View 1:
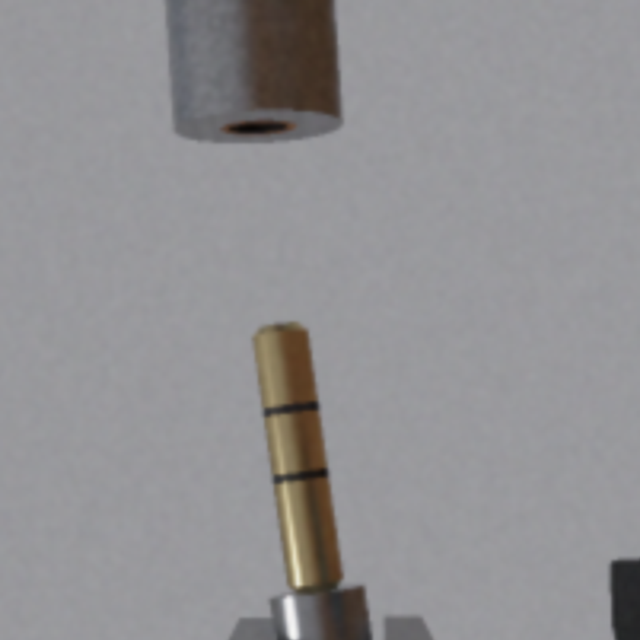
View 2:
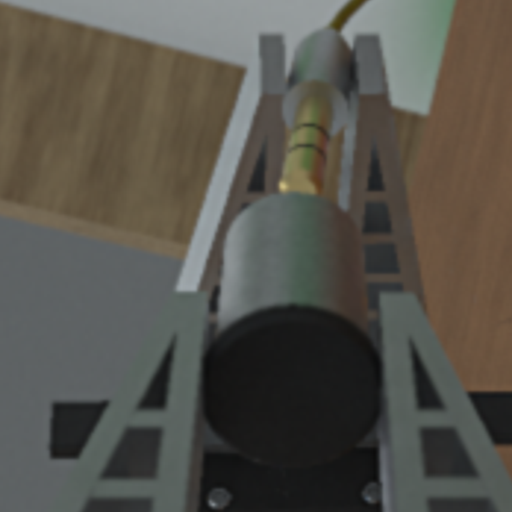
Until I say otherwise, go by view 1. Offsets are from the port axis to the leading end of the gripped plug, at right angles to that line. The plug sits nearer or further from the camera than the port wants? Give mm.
Nearer, 1.6 mm.
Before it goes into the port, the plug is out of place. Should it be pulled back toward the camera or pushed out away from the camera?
Pushed out
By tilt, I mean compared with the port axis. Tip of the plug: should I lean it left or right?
Right.
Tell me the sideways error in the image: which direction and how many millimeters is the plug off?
Right, 0.8 mm
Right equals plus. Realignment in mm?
-0.8 mm
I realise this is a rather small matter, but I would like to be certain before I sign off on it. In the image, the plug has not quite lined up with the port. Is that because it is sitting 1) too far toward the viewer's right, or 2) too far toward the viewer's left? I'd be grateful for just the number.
1
